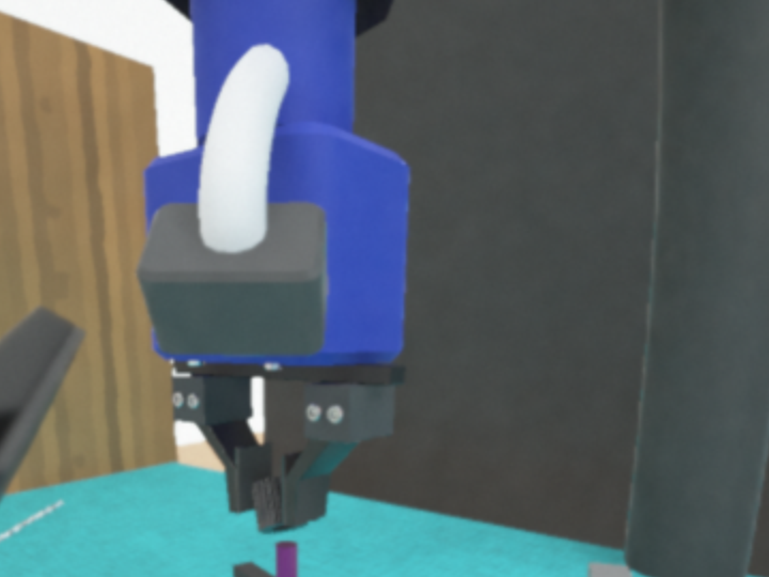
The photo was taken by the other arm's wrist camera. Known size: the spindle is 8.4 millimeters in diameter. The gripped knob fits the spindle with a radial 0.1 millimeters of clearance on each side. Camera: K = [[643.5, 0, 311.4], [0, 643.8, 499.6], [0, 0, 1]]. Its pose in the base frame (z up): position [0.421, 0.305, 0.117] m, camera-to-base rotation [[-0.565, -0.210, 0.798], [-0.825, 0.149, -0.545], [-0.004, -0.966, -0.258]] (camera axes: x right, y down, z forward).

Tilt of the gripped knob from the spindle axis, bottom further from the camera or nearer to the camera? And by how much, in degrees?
Nearer, 29°
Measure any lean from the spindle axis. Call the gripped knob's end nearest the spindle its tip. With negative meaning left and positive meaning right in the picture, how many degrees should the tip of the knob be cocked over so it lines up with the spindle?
-8°
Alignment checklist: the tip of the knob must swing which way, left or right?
left
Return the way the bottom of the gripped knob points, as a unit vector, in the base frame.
[-0.48, 0.13, -0.87]
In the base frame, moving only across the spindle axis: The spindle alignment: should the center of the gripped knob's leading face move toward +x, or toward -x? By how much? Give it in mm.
+x, 0.6 mm
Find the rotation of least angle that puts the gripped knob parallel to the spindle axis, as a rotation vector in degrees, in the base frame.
[-8, -29, 0]
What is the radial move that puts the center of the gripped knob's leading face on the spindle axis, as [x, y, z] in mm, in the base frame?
[0.6, -1.5, 0.0]
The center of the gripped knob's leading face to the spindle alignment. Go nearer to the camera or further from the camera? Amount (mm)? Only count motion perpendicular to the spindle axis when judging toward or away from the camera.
Can't tell exactly from this view: somewhere between 2.0 mm nearer and 9.0 mm further. A closer look or another angle would help.
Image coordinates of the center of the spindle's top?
[286, 544]
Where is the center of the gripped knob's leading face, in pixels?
[283, 527]
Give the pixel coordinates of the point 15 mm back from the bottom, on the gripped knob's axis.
[276, 488]
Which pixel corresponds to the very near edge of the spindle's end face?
[286, 547]
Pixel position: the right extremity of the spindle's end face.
[297, 543]
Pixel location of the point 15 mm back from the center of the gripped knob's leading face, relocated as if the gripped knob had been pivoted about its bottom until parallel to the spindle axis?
[282, 487]
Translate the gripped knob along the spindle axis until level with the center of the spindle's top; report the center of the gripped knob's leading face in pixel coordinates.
[283, 545]
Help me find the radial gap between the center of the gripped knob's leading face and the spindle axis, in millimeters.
1.6 mm
